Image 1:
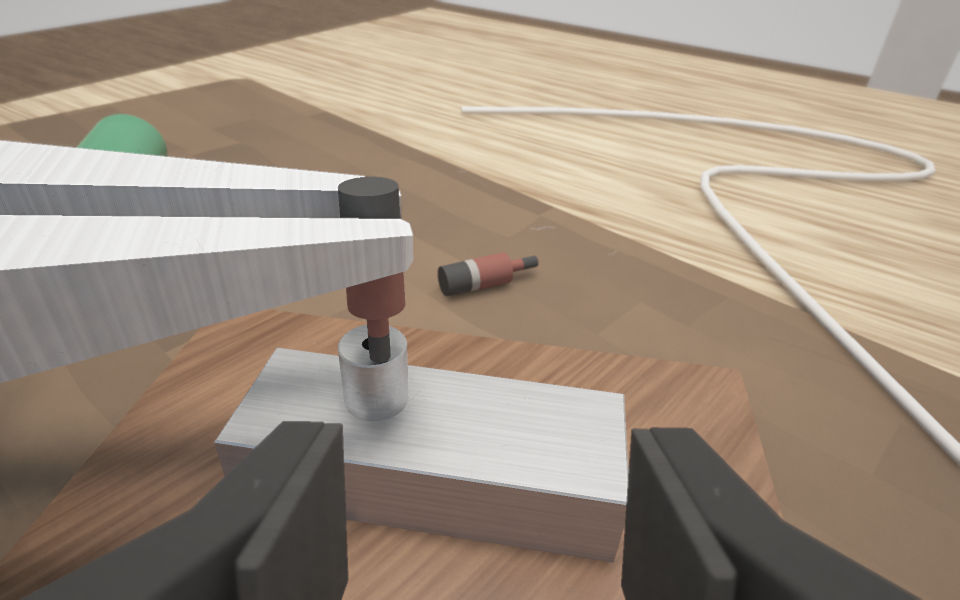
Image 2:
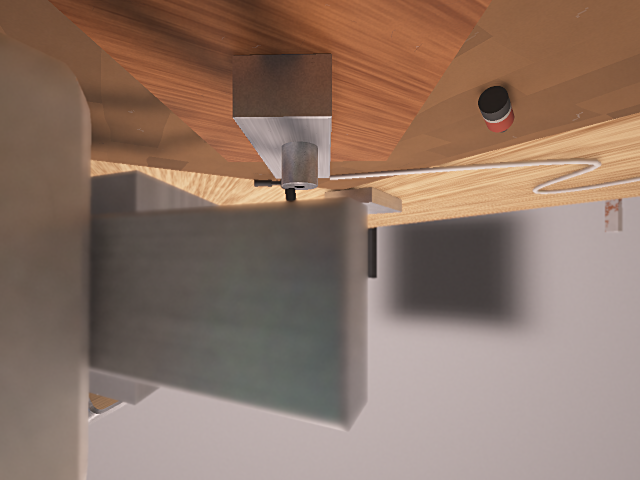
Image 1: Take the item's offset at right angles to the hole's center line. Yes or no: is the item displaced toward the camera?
Yes
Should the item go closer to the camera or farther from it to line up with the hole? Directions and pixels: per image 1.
Farther
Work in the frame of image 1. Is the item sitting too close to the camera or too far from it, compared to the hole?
Too close
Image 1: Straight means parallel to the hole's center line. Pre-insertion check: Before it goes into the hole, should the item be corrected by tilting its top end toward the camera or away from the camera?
Its top end should be tilted 6° toward the camera.
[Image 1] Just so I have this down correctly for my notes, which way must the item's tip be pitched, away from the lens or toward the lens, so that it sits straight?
Away
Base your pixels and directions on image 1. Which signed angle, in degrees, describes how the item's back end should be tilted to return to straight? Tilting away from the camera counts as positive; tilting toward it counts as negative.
-6°
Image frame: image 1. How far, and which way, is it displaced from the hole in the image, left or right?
1.6 mm right
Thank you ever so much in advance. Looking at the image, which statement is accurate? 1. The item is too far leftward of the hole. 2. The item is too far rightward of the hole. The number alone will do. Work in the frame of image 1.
2
